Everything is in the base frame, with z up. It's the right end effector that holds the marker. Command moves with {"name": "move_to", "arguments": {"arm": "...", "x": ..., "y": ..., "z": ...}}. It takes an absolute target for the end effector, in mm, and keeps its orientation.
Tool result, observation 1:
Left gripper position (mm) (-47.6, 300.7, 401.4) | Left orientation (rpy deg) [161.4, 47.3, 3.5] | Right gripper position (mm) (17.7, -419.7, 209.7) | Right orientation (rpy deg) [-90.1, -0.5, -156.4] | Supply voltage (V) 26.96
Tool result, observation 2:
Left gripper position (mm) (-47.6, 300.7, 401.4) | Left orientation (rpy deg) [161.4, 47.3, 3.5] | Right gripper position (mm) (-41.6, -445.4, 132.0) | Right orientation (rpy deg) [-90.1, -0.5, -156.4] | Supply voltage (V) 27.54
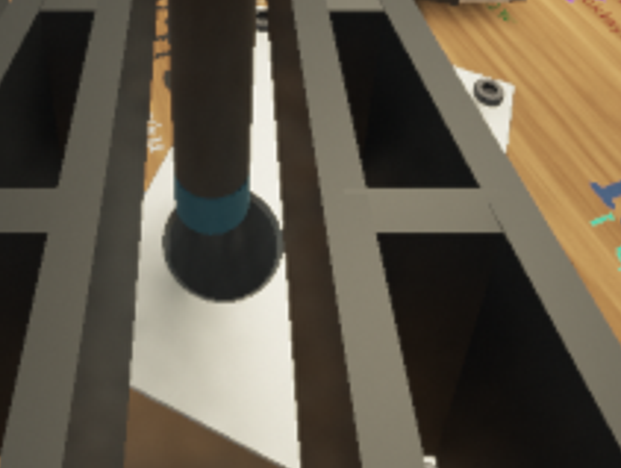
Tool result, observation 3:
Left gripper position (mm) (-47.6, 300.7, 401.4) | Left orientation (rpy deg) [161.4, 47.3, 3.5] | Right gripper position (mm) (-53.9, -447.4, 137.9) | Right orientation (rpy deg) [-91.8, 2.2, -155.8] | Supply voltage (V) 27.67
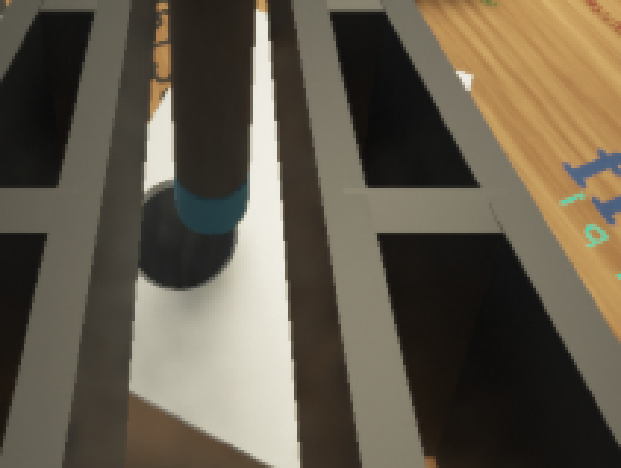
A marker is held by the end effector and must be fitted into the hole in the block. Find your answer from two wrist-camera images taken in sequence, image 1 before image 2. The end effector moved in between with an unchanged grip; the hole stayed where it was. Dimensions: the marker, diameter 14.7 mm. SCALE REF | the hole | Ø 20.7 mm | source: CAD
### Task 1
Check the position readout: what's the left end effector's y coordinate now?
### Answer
300.7 mm

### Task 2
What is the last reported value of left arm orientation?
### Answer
[161.4, 47.3, 3.5]

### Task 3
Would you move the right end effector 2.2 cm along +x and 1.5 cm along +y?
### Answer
{"name": "move_to", "arguments": {"arm": "right", "x": -31.9, "y": -432.4, "z": 137.9}}
